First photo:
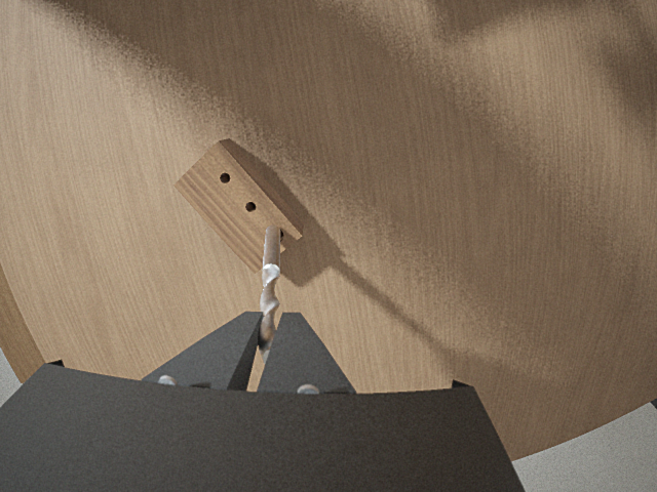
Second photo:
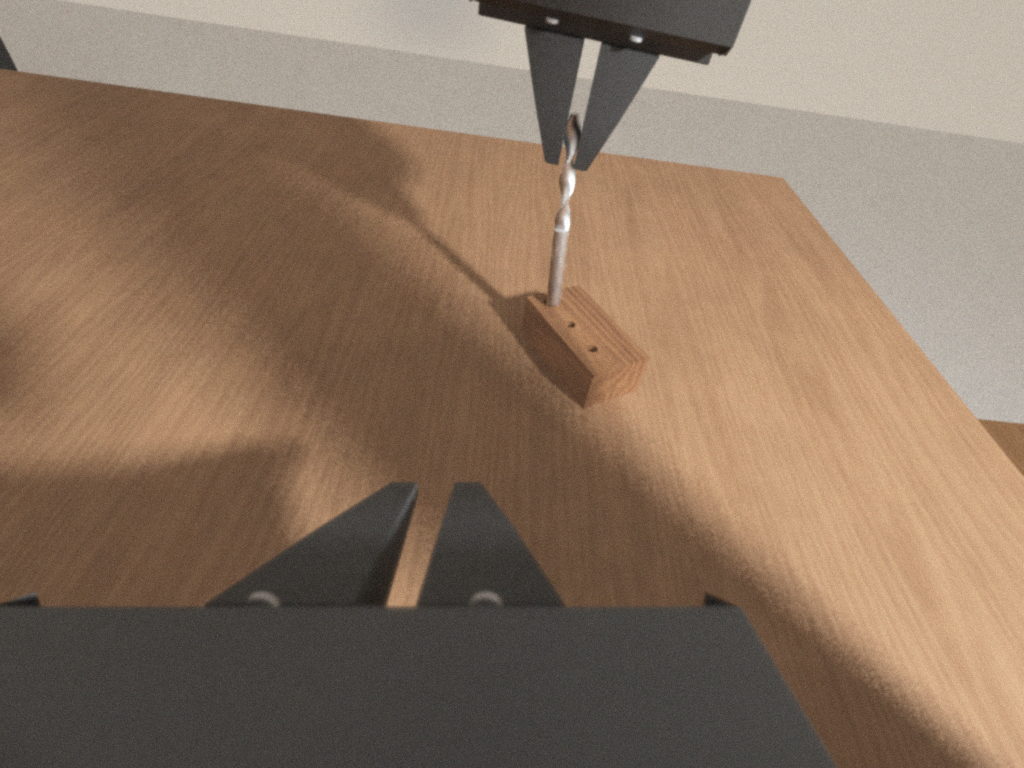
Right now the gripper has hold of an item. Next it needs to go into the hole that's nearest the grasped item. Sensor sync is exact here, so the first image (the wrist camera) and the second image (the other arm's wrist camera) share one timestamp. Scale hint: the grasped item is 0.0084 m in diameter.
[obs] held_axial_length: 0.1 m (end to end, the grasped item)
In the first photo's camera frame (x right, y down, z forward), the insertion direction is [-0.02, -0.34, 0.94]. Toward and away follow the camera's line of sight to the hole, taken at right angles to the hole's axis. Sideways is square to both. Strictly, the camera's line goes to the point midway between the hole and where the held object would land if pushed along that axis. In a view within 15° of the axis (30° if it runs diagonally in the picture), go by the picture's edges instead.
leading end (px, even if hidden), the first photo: (273,230)
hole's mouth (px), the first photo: (276,235)
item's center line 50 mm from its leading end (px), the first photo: (270,278)
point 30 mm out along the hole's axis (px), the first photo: (269,254)
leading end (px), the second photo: (553,303)
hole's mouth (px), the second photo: (551,302)
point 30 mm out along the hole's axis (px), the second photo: (560,258)
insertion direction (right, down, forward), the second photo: [-0.12, 0.69, 0.71]
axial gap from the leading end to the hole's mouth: 1.7 mm
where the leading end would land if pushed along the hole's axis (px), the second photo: (552,305)
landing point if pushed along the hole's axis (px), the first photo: (273,230)
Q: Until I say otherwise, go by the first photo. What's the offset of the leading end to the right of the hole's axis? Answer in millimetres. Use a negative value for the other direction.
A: -2.6
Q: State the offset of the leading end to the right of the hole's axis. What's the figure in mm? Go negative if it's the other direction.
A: -2.6
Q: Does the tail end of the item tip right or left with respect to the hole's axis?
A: right
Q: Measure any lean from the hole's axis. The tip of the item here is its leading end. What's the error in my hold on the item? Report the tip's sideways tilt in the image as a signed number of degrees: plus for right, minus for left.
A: -8°
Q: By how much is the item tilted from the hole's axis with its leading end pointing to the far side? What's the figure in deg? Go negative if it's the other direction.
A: -6
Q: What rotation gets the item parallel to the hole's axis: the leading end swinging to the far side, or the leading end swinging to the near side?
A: far side
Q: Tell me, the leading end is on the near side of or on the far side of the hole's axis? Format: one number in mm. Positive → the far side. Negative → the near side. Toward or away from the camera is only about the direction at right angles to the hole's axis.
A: -2.5
